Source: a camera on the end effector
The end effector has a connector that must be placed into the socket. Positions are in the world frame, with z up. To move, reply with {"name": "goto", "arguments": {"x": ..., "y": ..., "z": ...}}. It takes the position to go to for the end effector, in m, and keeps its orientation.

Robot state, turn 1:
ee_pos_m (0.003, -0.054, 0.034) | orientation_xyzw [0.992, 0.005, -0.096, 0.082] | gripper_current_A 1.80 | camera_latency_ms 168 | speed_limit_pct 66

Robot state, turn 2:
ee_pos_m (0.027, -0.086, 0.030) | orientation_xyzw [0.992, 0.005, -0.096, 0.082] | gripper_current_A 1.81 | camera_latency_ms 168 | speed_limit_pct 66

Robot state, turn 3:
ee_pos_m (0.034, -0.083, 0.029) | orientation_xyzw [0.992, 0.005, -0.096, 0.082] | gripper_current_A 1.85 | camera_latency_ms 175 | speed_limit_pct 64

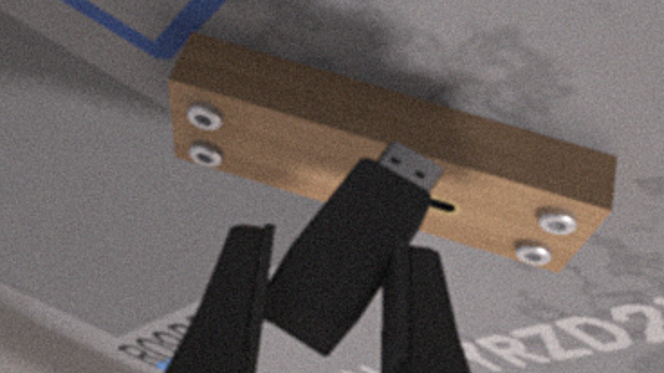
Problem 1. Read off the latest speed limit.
64%

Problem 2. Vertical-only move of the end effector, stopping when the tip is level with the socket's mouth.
{"name": "goto", "arguments": {"x": 0.034, "y": -0.083, "z": 0.028}}

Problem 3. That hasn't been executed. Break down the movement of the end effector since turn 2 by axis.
(0.007, 0.003, -0.001)
